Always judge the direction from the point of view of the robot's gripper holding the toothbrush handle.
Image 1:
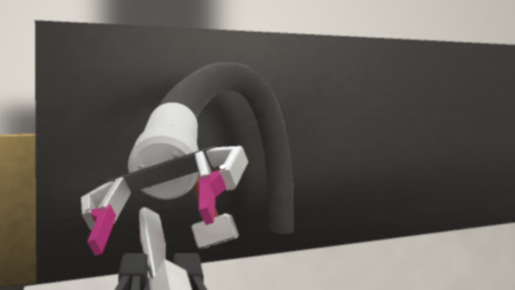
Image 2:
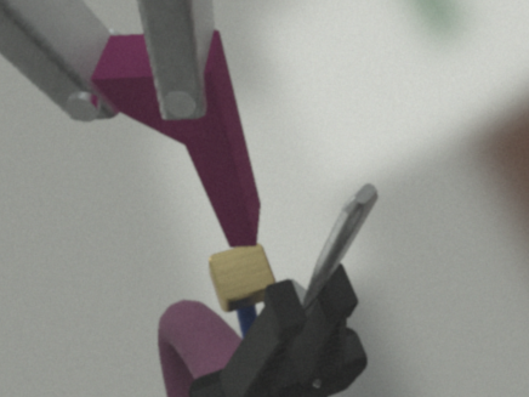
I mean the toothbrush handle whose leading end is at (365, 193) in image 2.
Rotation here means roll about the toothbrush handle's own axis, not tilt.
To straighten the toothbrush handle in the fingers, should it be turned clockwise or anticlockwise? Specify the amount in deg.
Anticlockwise, 30°
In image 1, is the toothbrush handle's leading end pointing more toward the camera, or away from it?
Away
